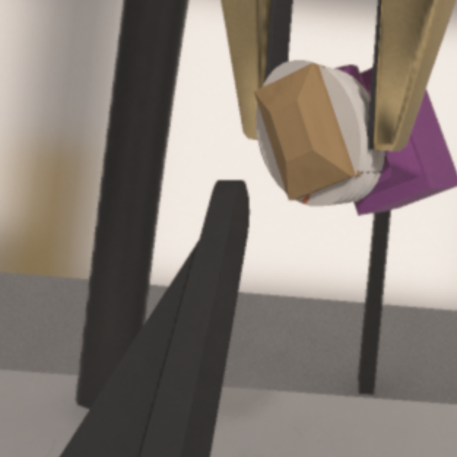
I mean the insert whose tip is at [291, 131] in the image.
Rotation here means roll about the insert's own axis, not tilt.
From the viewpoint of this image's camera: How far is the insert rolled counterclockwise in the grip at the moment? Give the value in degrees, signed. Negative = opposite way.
25.3
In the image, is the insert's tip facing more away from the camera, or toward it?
toward
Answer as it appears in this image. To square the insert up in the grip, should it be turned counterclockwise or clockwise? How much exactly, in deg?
clockwise, 25.3°
